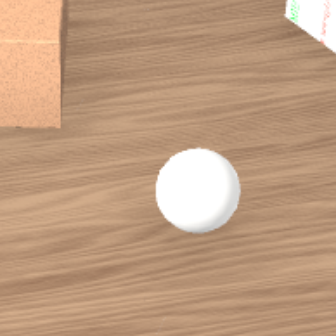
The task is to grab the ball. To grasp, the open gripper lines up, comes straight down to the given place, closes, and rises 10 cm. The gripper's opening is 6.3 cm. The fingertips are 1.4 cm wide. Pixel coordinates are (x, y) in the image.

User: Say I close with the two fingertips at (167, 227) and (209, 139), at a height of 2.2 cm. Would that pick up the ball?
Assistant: Yes.
